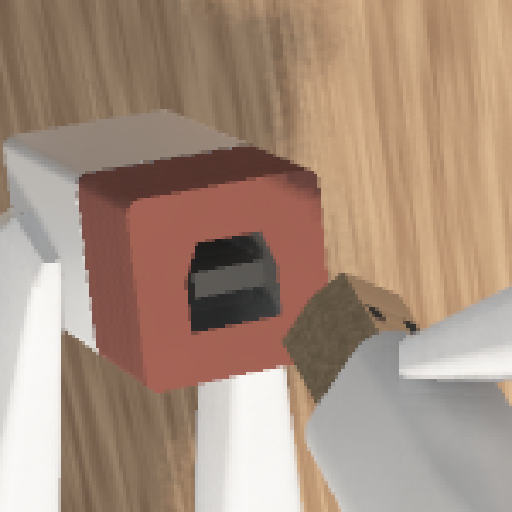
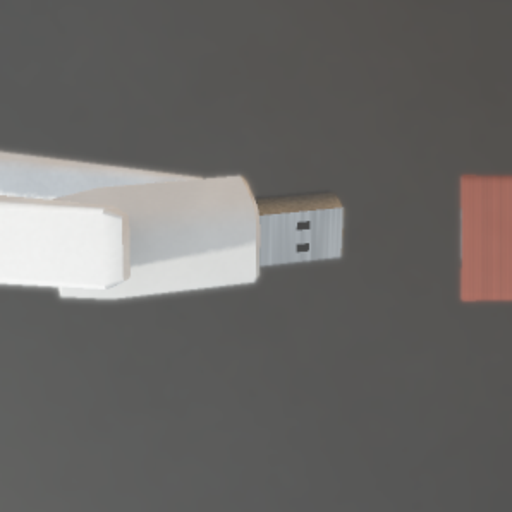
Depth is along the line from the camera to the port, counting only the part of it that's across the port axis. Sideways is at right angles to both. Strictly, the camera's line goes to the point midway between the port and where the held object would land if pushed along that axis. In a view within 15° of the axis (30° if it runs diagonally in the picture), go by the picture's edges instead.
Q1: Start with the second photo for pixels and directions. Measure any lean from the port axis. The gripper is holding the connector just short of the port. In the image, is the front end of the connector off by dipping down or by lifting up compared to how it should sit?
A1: up
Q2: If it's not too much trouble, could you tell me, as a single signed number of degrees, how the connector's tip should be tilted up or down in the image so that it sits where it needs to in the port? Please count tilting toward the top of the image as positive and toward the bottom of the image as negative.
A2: -6°
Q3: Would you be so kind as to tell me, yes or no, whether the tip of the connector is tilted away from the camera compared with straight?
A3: Yes
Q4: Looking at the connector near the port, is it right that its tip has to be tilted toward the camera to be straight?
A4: Yes
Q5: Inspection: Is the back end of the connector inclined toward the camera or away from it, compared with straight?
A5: The back end is inclined 19° toward the camera.
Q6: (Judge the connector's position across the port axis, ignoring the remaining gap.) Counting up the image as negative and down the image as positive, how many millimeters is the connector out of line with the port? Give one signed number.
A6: -2.6 mm
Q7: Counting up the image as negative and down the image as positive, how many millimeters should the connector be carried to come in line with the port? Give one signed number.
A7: +2.6 mm
